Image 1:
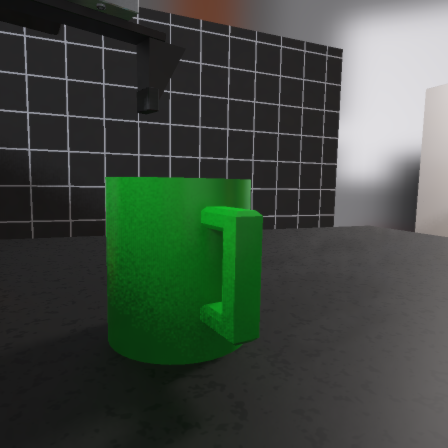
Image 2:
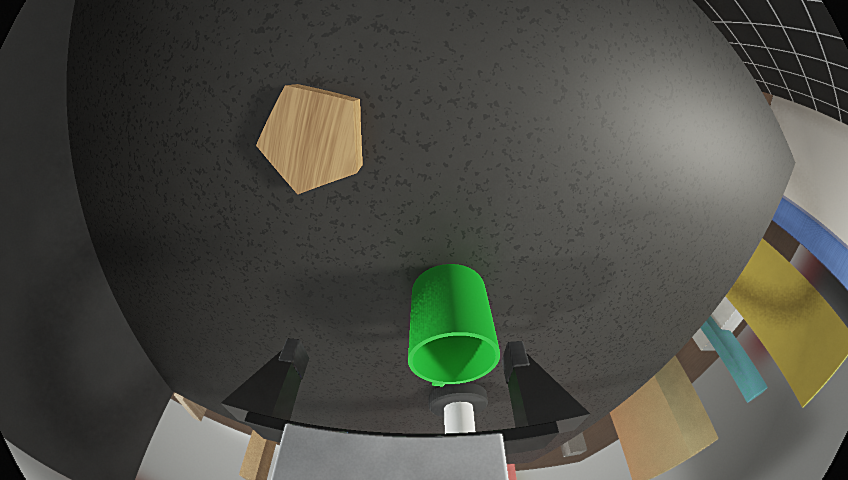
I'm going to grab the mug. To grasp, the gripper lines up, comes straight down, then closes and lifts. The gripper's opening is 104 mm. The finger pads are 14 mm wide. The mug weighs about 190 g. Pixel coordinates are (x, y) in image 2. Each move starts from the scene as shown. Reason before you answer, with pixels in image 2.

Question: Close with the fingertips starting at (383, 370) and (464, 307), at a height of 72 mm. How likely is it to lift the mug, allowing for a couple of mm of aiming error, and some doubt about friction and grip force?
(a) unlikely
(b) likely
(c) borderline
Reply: Way in: clear.
The fingers overlap it by 10 mm from their tips.
They meet a corner or a slope.
That's too steep for friction to hold.
Answer: a

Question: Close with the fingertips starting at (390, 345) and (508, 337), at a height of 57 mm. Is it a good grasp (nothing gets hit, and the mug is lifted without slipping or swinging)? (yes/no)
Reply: Way in: clear.
The fingers overlap it by 25 mm from their tips.
Width at the pads: 72 mm
Once gripped, the pads press on it head-on.
Weight: about 190 g
Center of mass: (449, 323), 1 mm horizontally from the middle of where it's gripped
The pads can hold that.
Answer: yes

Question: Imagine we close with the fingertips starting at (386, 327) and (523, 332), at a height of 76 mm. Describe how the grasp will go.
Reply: Way in: clear.
The fingers overlap it by 6 mm from their tips.
They meet a corner or a slope.
That's too steep for friction to hold.
Answer: It slips out as the fingers close.

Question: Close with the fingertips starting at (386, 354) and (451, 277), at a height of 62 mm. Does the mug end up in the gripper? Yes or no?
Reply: Way in: clear.
The fingers overlap it by 20 mm from their tips.
They only catch its edge, so the first finger pushes it aside.
Answer: No

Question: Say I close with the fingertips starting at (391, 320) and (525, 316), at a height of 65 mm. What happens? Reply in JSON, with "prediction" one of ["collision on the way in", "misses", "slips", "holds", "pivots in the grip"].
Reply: Way in: clear.
The fingers overlap it by 16 mm from their tips.
They meet a corner or a slope.
That's too steep for friction to hold.
Answer: {"prediction": "slips"}

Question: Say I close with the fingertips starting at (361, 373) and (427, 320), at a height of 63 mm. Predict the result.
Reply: Way in: a finger hits the mug at (431, 337).
Answer: A finger hits the mug on the way in.

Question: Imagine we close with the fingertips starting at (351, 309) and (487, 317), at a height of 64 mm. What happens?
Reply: Way in: a finger hits the mug at (489, 341).
Answer: A finger hits the mug on the way in.
